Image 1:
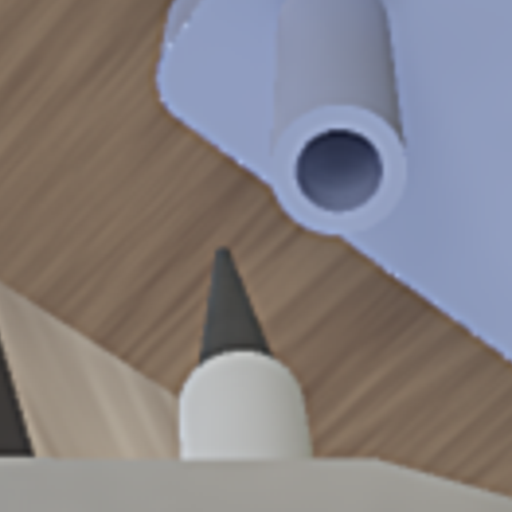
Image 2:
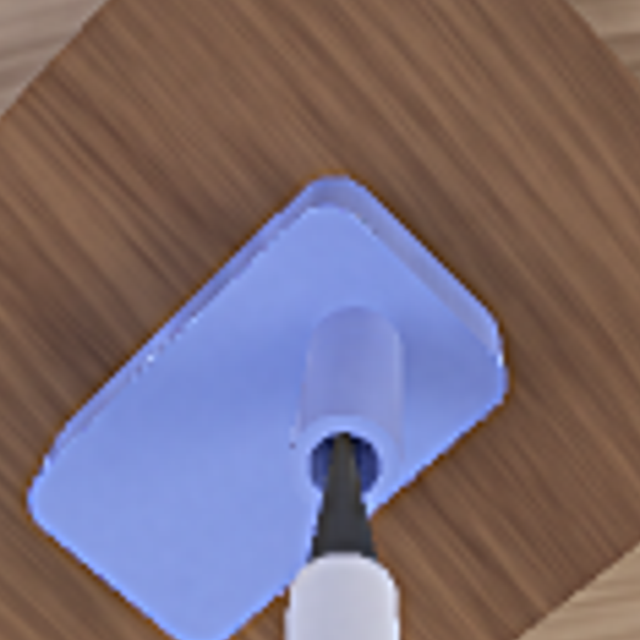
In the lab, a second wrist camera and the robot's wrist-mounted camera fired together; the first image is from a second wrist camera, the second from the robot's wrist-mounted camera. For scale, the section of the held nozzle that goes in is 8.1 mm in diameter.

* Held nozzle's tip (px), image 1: (222, 254)
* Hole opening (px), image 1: (339, 171)
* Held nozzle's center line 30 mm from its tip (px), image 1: (239, 388)
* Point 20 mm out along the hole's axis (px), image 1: (342, 249)
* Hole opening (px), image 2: (344, 466)
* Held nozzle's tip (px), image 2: (342, 437)
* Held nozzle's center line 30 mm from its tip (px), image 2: (342, 578)
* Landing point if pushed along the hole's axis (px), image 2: (348, 381)
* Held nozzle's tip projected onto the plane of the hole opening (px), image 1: (229, 180)
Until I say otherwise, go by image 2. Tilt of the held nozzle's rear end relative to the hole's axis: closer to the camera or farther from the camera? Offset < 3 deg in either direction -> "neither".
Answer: Farther
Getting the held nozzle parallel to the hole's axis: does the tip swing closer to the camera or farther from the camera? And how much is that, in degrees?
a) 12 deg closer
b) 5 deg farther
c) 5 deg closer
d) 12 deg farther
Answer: b
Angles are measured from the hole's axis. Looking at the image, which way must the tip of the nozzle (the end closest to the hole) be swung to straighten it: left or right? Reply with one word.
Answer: right
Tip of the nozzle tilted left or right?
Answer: Left
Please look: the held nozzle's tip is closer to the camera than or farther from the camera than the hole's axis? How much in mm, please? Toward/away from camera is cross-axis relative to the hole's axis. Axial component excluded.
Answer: Closer, 12.0 mm
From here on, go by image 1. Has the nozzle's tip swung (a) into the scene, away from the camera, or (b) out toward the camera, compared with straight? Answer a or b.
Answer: a
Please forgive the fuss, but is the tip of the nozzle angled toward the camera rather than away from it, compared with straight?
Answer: No
